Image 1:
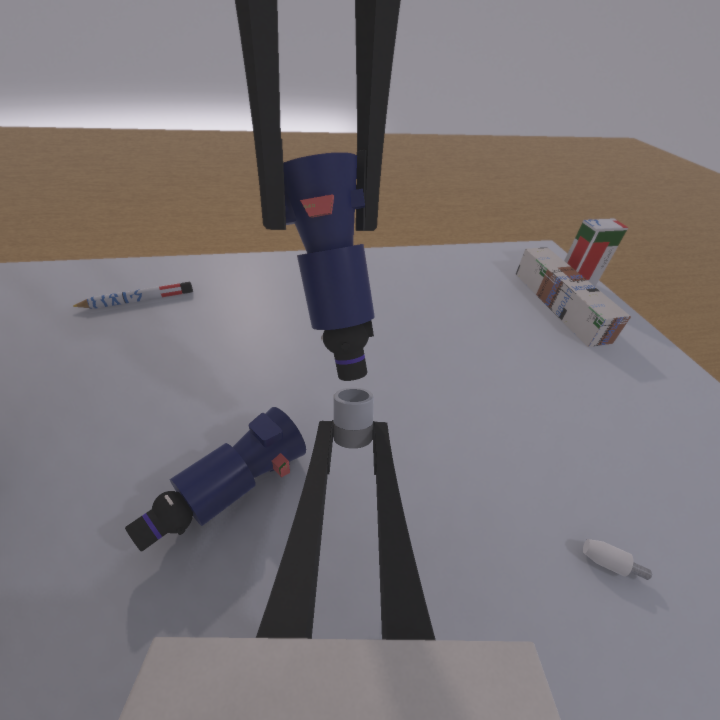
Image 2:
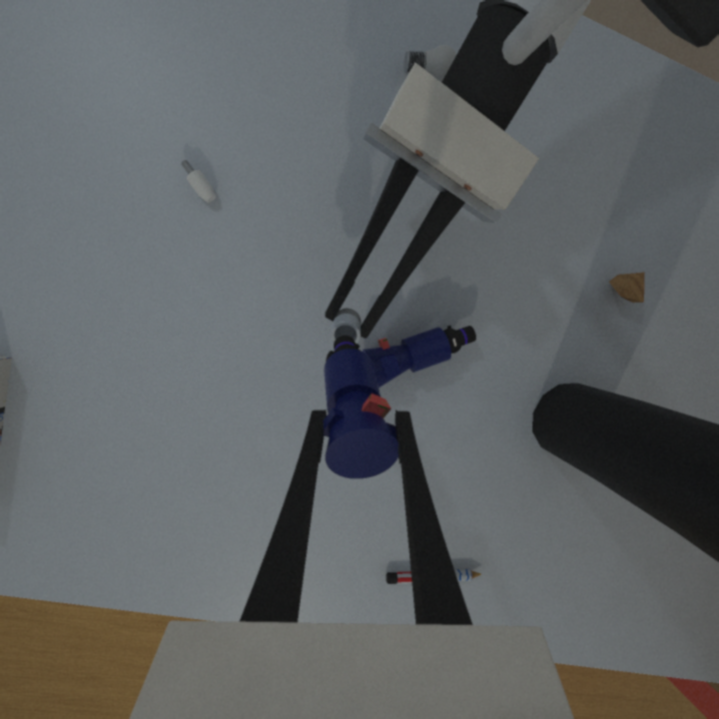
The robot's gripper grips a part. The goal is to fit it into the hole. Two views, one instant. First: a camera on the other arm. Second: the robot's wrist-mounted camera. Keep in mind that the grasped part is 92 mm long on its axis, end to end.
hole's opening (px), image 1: (353, 395)
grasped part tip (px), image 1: (353, 375)
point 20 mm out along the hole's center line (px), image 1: (354, 356)
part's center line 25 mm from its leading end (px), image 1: (343, 325)
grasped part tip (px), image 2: (344, 344)
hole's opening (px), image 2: (345, 335)
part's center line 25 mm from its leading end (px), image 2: (348, 367)
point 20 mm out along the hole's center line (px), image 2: (344, 349)
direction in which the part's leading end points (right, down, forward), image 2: [-0.13, -0.61, 0.78]
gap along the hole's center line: 9.6 mm
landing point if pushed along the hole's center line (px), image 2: (345, 337)
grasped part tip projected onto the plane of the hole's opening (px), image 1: (352, 393)

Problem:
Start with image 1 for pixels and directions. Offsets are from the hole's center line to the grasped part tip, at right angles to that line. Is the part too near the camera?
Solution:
No

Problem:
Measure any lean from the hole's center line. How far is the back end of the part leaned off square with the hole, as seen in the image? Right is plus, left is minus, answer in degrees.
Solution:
-11°

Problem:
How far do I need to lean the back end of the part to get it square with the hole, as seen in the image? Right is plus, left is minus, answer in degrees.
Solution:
11°

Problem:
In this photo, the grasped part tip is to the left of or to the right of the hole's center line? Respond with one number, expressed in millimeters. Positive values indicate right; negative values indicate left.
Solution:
-0.5

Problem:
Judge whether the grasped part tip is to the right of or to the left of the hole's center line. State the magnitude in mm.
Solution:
left, 0.5 mm

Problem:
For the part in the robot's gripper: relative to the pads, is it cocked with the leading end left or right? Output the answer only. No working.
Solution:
right

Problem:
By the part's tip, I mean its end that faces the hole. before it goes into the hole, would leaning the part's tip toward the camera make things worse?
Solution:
yes

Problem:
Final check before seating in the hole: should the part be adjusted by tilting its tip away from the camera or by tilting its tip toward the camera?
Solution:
It should be adjusted by tilting its tip 2° away from the camera.

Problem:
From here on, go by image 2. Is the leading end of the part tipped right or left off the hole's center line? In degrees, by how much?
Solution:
left, 9°

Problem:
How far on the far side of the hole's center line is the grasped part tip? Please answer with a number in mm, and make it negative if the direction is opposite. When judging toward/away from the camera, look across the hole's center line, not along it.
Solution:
1.7
